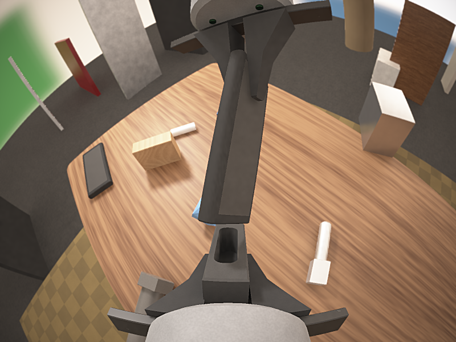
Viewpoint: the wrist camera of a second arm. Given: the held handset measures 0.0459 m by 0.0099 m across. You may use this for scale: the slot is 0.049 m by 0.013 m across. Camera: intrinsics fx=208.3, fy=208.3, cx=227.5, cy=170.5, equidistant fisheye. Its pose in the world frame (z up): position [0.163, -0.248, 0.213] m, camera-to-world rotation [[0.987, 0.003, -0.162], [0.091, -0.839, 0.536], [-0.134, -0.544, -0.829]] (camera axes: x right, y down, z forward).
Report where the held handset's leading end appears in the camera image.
(226, 222)
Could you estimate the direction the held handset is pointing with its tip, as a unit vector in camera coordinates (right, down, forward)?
[-0.17, 0.97, -0.15]
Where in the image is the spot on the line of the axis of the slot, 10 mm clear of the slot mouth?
(227, 227)
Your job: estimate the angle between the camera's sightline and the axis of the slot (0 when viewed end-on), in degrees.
63°
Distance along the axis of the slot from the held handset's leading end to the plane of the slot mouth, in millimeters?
17.0 mm
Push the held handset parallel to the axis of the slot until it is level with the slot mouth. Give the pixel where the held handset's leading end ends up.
(226, 248)
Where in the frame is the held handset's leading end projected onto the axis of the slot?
(227, 217)
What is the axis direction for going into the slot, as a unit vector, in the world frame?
[-0.02, -0.77, -0.64]
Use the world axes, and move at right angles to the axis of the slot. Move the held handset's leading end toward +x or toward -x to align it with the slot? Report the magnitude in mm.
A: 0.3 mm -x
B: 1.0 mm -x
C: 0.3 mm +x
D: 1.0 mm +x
B
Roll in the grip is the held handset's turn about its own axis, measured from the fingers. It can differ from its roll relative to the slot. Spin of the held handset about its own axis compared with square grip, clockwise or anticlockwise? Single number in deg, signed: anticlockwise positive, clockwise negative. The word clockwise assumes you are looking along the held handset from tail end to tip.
-1
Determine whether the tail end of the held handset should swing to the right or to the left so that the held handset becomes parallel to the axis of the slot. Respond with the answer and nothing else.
left
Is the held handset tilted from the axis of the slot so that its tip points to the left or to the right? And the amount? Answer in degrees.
left, 9°
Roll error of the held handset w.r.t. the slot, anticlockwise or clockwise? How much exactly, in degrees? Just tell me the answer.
clockwise, 29°
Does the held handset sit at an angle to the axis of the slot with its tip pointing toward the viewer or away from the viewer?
toward
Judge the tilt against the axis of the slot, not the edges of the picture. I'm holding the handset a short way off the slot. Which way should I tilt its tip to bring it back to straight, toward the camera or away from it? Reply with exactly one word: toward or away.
away
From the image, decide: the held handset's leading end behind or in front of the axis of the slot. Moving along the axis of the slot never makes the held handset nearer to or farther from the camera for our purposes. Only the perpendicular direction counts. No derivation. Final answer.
in front
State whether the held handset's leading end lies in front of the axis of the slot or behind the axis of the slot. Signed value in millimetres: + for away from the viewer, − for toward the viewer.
-8.7
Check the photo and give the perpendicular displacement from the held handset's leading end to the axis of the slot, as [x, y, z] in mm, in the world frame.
[-1.0, 5.6, -6.7]
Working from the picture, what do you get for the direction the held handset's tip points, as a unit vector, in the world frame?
[-0.14, -0.91, -0.39]
